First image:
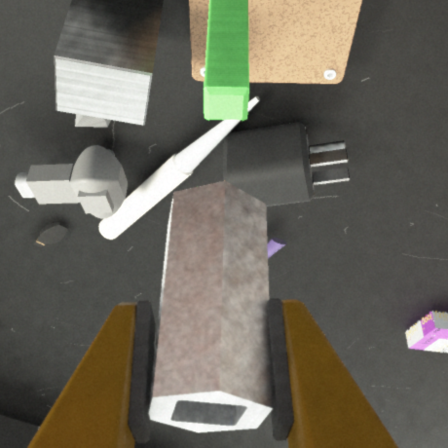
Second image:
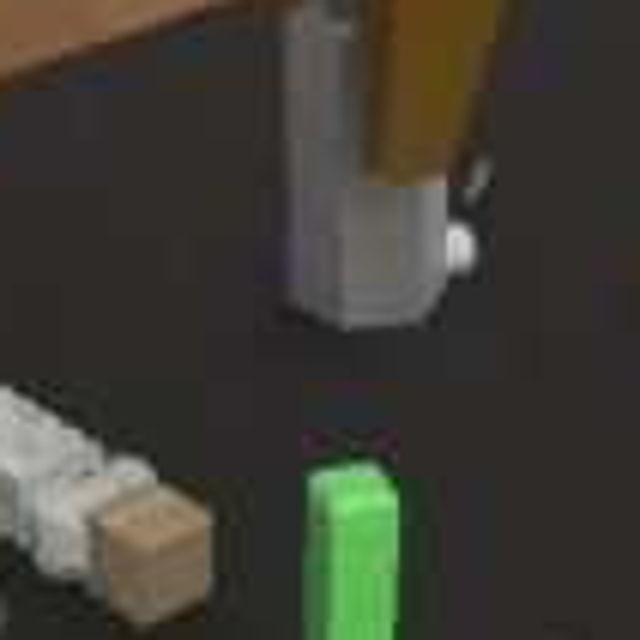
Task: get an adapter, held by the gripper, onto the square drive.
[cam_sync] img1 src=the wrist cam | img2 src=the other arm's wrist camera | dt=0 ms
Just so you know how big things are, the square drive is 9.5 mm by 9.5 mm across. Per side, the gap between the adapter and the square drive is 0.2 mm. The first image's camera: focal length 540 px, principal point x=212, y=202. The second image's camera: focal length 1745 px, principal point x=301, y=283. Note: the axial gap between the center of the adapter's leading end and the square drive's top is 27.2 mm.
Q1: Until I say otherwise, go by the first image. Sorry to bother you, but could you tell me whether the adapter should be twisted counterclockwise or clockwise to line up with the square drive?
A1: Counterclockwise

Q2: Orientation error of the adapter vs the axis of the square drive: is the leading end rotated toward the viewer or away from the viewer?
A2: away

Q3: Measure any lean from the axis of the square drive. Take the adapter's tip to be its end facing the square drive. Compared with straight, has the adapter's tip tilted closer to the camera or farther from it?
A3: Farther from the camera.

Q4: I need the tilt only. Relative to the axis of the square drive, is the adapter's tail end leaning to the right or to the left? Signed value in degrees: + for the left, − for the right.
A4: 0

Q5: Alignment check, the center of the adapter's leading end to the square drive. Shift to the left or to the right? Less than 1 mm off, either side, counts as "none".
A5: right

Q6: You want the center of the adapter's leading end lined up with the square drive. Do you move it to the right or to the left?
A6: right
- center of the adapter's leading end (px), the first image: x=215, y=212
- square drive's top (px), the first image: x=226, y=107
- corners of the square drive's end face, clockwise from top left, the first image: x=207, y=93, x=245, y=94, x=243, y=121, x=207, y=120
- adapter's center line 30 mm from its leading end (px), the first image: x=209, y=372
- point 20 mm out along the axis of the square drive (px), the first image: x=224, y=180
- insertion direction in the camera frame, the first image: [0.03, -0.81, 0.59]
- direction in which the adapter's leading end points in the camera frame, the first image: [0.04, -0.78, 0.62]
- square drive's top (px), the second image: x=353, y=481
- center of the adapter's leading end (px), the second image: x=368, y=295
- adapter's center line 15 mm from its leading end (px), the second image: x=368, y=182
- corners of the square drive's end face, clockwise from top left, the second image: x=314, y=470, x=371, y=461, x=393, y=491, x=336, y=502
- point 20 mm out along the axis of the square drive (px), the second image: x=358, y=343
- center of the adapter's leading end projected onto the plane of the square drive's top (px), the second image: x=360, y=486
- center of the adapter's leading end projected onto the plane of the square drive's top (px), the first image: x=219, y=108
